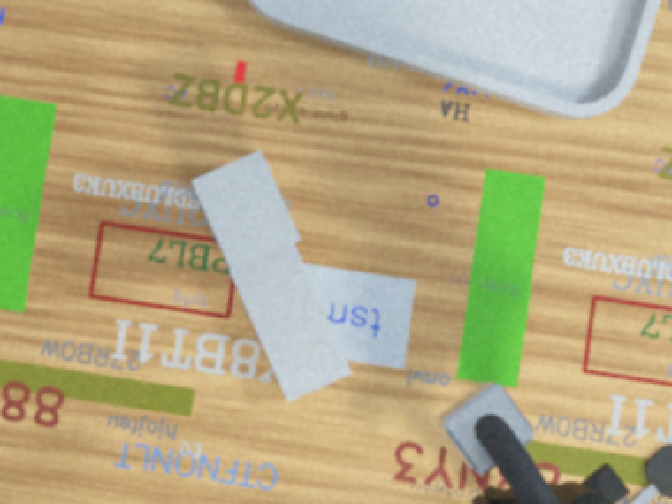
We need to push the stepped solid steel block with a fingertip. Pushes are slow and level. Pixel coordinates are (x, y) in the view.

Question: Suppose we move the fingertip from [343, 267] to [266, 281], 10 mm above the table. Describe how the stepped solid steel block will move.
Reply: It slides, and turns clockwise by about 30° (seen from above).
